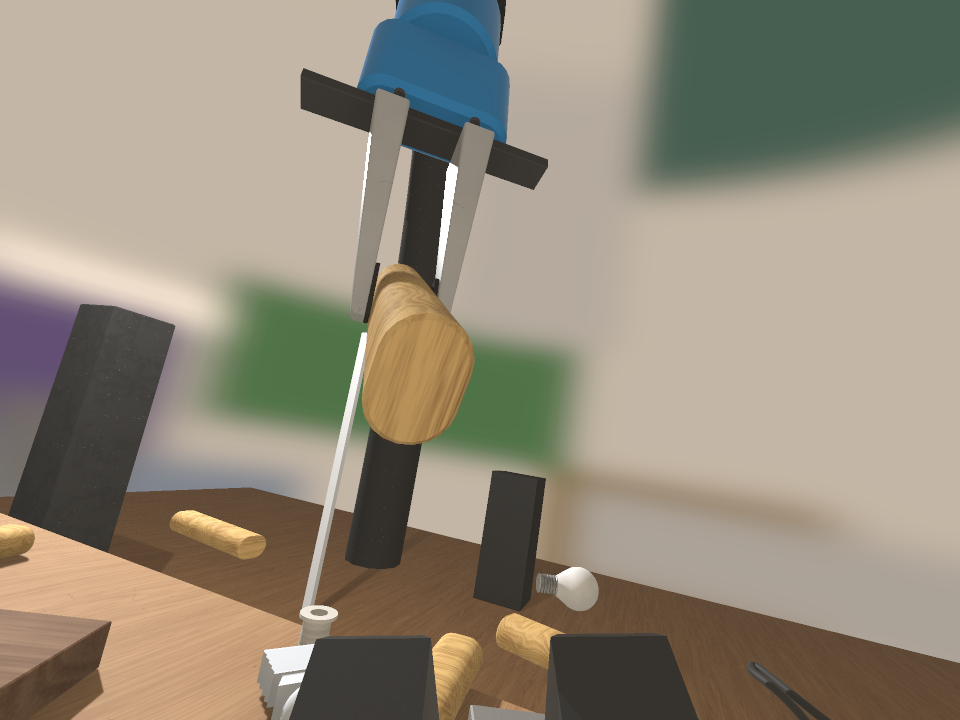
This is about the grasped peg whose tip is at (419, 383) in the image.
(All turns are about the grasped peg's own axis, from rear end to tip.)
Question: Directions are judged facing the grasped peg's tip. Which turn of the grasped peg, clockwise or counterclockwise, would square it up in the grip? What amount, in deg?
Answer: 5 degrees counterclockwise

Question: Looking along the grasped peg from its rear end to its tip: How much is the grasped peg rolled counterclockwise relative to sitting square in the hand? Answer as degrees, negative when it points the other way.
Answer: 5

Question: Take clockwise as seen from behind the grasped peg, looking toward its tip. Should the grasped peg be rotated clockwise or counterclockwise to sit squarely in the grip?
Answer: Clockwise
